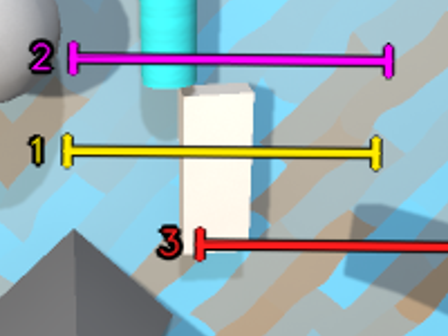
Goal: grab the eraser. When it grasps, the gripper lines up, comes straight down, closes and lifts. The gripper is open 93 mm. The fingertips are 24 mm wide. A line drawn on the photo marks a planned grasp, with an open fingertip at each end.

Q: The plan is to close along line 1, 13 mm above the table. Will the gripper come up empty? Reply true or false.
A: true
